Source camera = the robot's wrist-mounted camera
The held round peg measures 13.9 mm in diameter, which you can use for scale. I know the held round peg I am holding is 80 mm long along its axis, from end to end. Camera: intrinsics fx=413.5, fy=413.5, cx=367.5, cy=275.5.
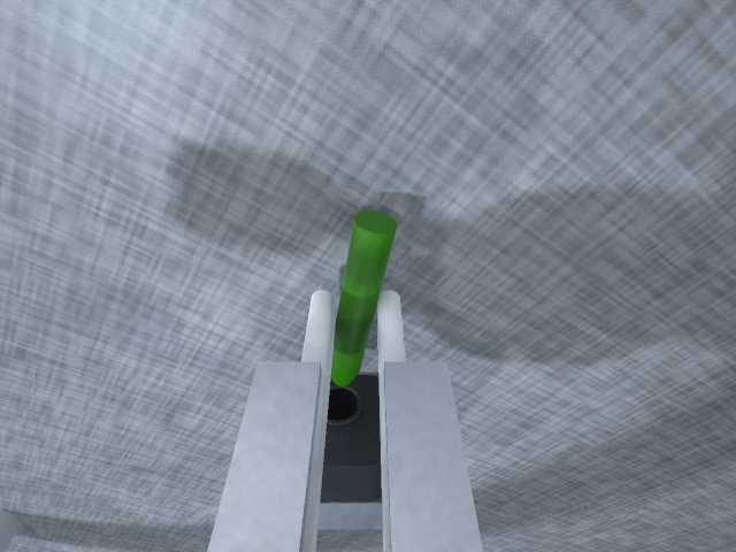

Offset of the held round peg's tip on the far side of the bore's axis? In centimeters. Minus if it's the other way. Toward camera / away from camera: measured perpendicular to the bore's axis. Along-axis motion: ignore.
0.0

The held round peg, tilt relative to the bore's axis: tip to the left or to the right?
left

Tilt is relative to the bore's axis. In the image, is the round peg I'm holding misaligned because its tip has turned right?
No

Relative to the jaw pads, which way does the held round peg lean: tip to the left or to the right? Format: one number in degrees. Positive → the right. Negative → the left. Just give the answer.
-10.0
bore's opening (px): x=339, y=402
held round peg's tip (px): x=342, y=377
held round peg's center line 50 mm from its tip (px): x=360, y=291
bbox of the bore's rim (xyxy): [320, 387, 357, 419]
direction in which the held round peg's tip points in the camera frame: [-0.17, 0.77, 0.61]
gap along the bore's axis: 1.8 cm
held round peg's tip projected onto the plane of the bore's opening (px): x=343, y=401
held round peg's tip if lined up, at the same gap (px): x=337, y=378
